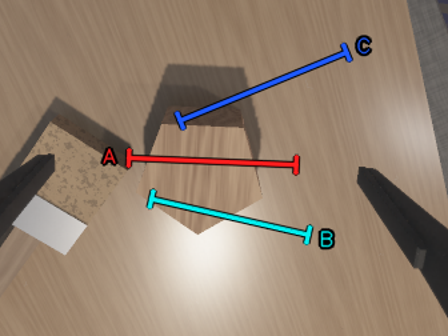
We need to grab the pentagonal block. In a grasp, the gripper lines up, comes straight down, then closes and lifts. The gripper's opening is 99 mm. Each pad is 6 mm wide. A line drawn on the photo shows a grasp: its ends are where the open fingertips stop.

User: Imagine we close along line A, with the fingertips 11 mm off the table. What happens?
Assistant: It's held firmly, and lifts cleanly.
